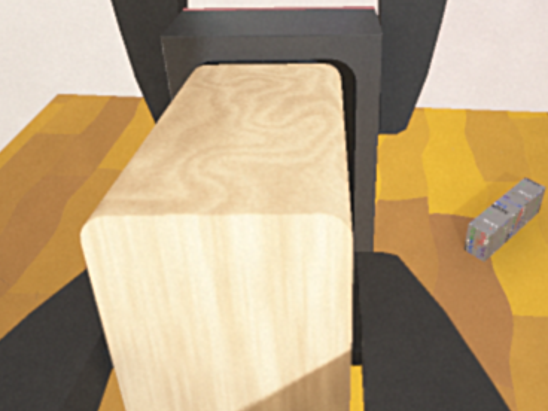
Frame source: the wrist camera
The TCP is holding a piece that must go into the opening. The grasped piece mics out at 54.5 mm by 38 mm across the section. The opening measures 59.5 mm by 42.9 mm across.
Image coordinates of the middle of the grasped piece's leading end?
[271, 161]

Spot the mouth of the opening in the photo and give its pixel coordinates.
[279, 160]

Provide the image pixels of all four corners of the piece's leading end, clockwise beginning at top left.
[189, 65], [340, 63], [340, 243], [212, 244]

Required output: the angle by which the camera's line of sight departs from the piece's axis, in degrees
27.4°

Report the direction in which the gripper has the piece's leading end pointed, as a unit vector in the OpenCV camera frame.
[0.00, -0.46, 0.89]

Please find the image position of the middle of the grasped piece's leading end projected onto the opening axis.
[278, 168]

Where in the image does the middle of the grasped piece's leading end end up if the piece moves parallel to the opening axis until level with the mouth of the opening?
[272, 154]

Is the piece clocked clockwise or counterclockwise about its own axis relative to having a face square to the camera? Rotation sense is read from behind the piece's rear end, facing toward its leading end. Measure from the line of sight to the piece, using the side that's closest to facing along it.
Counterclockwise

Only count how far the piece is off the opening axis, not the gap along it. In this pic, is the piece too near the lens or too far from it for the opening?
Too near

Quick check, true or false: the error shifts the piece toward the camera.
True

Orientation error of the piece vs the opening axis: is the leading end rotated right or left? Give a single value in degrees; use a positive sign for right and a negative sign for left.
+0.5

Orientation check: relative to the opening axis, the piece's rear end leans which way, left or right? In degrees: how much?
Left, 0.5°

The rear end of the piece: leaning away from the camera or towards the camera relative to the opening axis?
Towards

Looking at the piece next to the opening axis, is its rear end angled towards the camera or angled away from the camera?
Towards

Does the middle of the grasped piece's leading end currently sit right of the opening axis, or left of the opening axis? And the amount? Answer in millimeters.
Left, 2.2 mm

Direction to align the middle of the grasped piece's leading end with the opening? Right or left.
Right

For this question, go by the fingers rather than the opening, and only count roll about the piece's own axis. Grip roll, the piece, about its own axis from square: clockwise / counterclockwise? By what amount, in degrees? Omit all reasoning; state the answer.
0.0°
